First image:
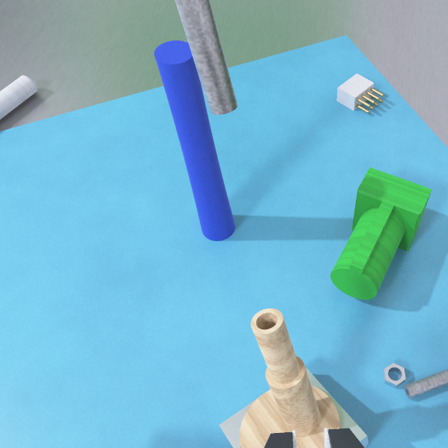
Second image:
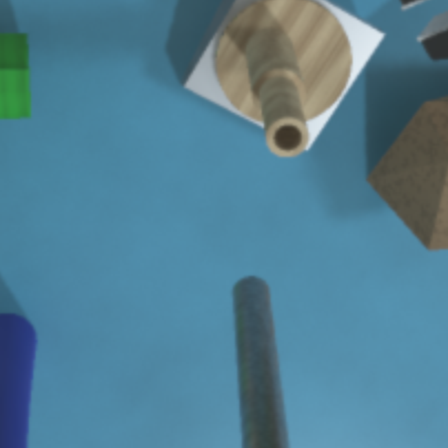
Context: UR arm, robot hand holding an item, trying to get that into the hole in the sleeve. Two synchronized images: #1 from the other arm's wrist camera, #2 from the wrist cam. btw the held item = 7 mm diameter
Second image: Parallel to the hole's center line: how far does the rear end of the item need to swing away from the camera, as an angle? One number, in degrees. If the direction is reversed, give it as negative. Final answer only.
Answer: 2

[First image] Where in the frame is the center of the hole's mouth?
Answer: (266, 320)

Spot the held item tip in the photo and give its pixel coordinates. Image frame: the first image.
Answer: (223, 108)

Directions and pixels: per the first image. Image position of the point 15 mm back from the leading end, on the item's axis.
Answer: (205, 44)

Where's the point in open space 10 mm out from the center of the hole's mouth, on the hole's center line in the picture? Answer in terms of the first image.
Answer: (259, 300)

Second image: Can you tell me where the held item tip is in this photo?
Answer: (250, 292)

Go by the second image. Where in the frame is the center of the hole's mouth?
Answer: (287, 137)

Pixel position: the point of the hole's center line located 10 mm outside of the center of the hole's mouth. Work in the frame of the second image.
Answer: (291, 155)

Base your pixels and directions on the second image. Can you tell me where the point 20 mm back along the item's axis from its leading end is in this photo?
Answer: (257, 356)

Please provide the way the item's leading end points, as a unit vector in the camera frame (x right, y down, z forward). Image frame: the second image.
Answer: [-0.10, -0.42, 0.90]

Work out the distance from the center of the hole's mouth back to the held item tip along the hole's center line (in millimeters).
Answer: 66.3 mm

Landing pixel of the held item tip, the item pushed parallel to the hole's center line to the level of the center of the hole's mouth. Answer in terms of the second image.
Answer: (236, 142)

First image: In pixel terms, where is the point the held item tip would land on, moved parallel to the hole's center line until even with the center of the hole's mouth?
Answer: (281, 292)
